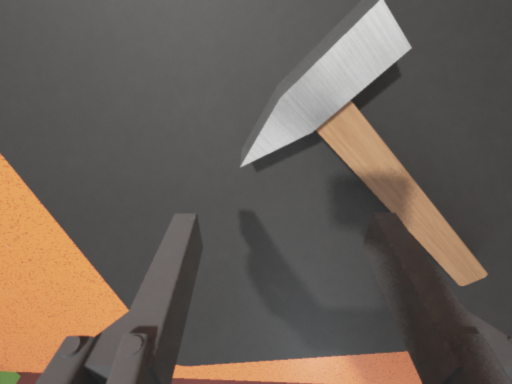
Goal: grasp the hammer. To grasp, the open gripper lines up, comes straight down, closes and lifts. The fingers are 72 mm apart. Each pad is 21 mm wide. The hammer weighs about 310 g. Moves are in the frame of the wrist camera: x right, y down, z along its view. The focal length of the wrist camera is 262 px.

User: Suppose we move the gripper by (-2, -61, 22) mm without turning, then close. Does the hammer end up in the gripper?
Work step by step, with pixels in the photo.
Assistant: Open fingertips: (205, 107) and (345, 106)
Their height above the table: 5 mm
Way in: a finger hits the hammer at (348, 133).
Answer: No.
